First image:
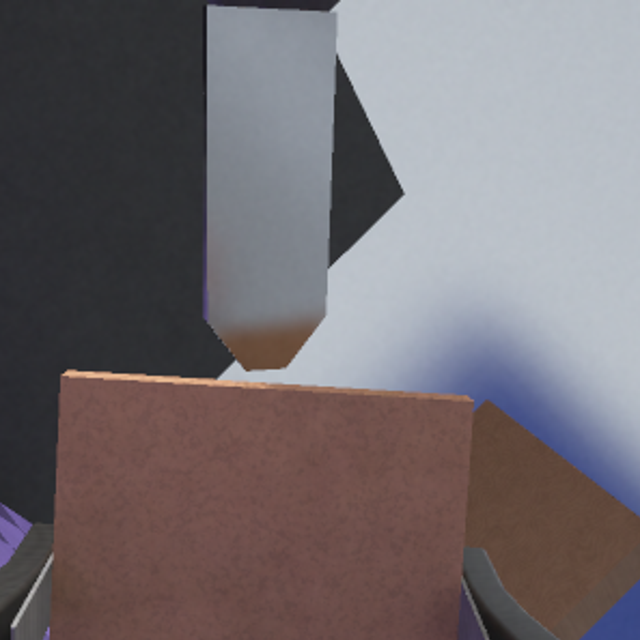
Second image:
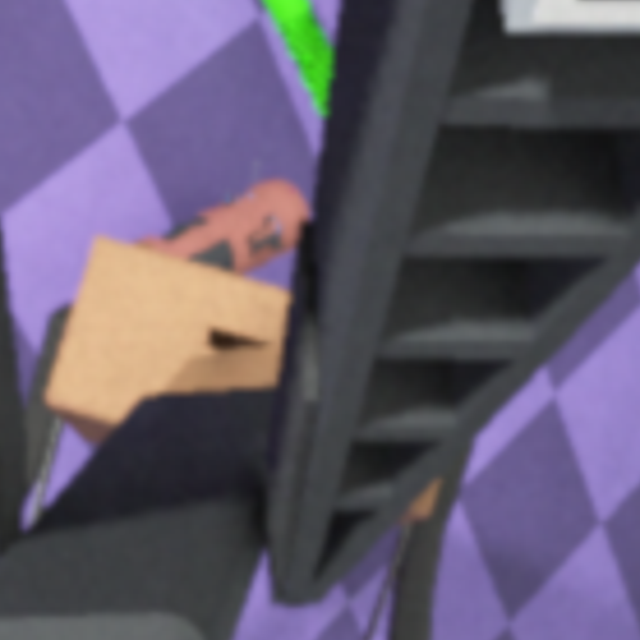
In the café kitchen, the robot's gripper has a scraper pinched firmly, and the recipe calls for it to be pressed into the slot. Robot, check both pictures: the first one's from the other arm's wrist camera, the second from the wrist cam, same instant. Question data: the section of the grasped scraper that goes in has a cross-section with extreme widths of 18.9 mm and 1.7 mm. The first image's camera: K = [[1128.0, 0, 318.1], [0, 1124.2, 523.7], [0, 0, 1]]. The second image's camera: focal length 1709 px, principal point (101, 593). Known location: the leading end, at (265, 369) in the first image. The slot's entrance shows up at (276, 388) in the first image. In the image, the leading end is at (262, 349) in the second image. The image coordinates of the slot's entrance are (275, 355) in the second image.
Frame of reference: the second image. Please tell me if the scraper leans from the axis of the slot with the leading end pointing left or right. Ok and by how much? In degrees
7.3° right

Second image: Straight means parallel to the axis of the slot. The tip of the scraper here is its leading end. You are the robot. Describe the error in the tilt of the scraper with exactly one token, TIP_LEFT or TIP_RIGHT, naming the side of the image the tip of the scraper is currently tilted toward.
TIP_RIGHT

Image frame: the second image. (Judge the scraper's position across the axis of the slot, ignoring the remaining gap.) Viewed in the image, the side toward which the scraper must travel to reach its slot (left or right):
Right

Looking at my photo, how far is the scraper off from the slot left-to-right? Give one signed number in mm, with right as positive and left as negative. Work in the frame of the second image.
-2 mm

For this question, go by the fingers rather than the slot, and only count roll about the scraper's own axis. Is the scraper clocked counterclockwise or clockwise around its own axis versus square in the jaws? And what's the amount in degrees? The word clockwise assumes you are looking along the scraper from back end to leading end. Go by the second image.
6.1° counterclockwise

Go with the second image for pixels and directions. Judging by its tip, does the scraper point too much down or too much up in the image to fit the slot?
up

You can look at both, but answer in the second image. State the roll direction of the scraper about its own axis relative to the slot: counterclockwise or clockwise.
counterclockwise
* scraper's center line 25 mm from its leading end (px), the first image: (268, 201)
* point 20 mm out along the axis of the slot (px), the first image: (284, 256)
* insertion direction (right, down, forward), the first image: [-0.06, 1.00, 0.07]
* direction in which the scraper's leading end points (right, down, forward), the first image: [-0.03, 0.92, 0.39]
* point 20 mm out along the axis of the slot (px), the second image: (280, 336)
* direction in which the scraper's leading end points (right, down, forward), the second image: [0.19, -0.30, 0.93]
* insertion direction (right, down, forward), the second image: [0.07, -0.01, 1.00]
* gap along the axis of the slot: 3 mm
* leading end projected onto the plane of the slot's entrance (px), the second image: (262, 351)
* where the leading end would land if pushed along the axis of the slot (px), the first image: (264, 387)

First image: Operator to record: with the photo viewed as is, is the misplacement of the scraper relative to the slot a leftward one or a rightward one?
Leftward

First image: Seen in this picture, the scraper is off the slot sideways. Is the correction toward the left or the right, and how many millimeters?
Toward the right, 2 mm
